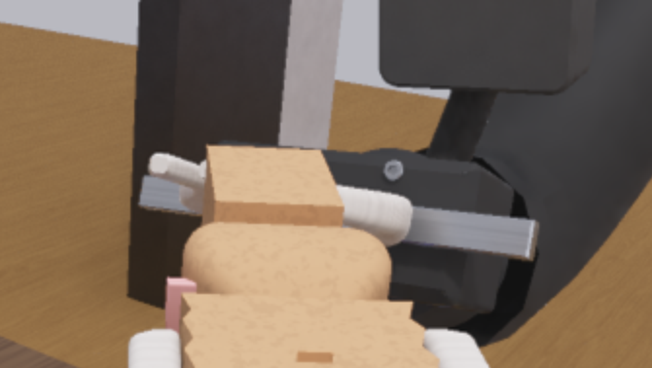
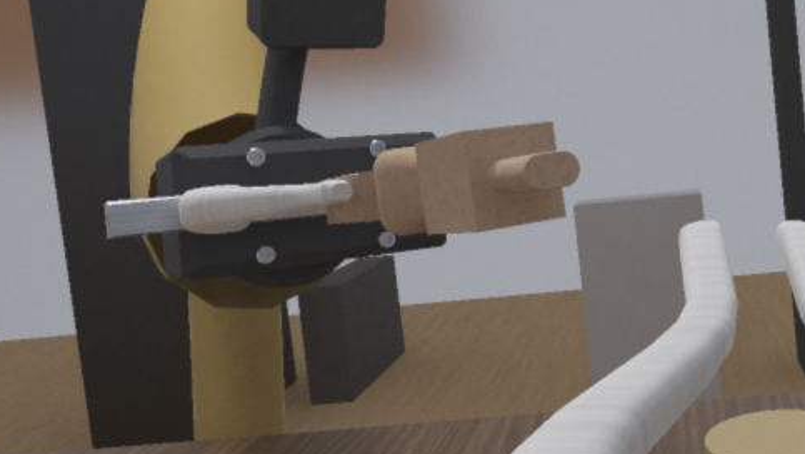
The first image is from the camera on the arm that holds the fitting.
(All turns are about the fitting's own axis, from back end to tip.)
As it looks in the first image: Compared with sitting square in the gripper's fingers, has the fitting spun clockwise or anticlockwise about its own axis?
clockwise
